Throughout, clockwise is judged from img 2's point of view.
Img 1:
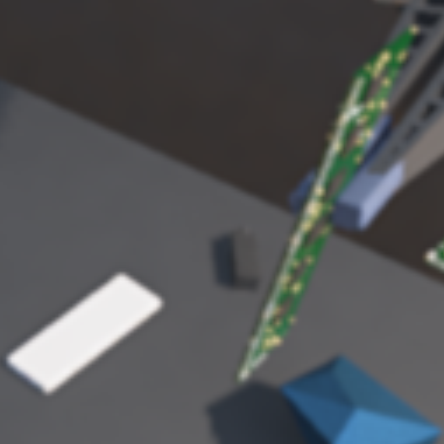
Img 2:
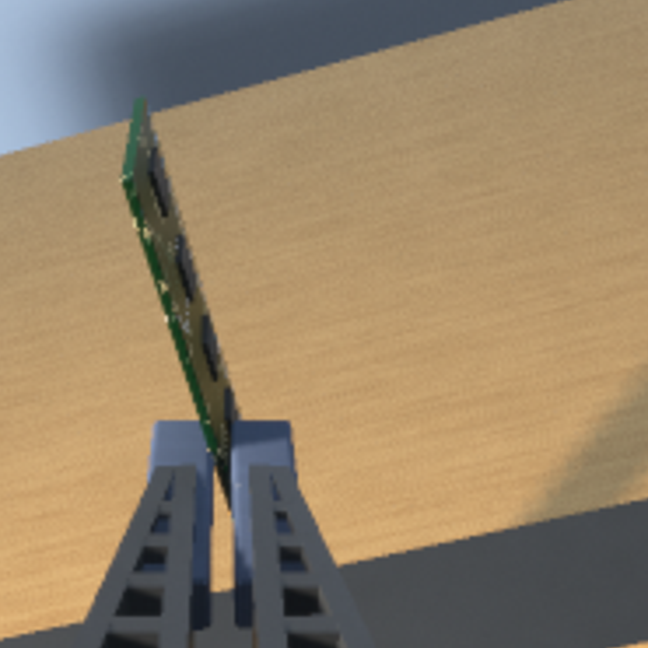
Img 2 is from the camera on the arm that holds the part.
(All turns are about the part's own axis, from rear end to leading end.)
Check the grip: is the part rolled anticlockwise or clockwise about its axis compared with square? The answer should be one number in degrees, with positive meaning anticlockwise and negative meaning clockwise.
14
